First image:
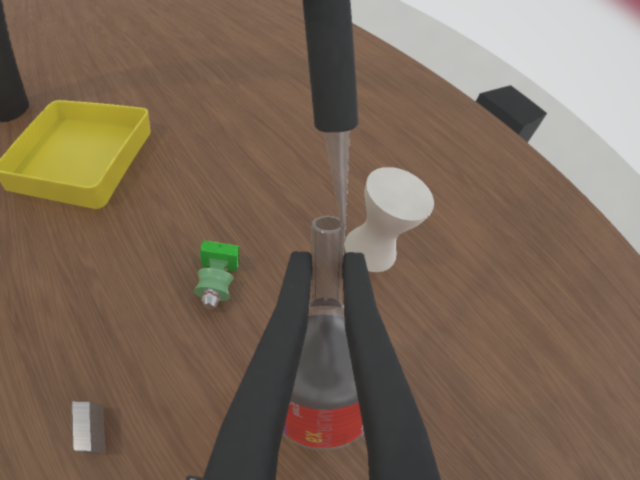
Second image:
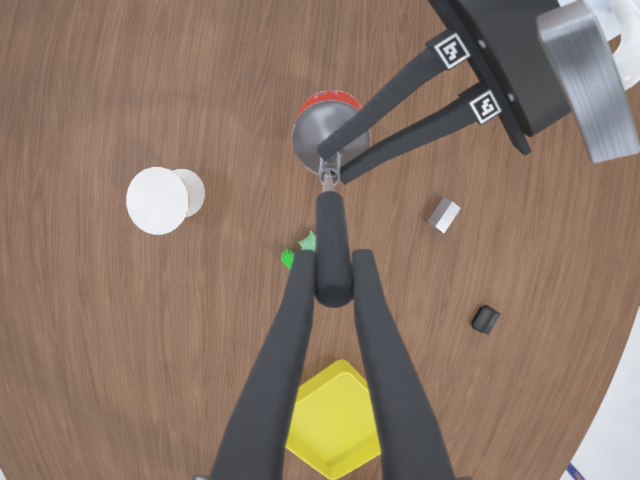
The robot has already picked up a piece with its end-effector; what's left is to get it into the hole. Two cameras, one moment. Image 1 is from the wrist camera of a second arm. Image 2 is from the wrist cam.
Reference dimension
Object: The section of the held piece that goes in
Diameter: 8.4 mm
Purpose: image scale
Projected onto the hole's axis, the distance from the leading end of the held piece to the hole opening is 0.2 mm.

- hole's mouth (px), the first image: (328, 223)
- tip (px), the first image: (343, 227)
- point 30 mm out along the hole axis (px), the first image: (330, 145)
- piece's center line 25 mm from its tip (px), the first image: (339, 162)
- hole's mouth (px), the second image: (329, 177)
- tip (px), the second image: (327, 168)
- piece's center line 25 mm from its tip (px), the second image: (328, 189)
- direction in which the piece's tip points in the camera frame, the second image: [-0.01, -0.62, 0.79]
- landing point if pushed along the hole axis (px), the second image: (327, 168)
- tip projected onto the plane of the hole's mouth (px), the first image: (343, 227)
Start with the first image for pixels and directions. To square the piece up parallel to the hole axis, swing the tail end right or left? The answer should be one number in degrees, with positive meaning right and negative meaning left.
5
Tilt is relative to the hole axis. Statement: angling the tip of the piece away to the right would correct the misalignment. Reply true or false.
false
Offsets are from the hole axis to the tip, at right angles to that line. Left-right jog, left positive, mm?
5.5 mm
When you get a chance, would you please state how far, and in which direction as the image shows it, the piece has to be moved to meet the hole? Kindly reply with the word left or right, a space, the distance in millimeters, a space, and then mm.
left 5.5 mm
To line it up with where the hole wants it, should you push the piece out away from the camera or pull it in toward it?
Push out
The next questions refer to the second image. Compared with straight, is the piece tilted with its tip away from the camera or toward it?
It's tilted with its tip toward the camera.
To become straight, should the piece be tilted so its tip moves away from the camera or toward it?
It should be tilted so its tip moves away from the camera.
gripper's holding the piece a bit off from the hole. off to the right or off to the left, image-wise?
to the left
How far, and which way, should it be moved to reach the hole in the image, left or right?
1.3 mm right
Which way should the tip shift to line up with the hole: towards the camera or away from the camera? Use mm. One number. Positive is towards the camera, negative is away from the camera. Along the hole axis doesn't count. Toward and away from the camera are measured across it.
-6.1
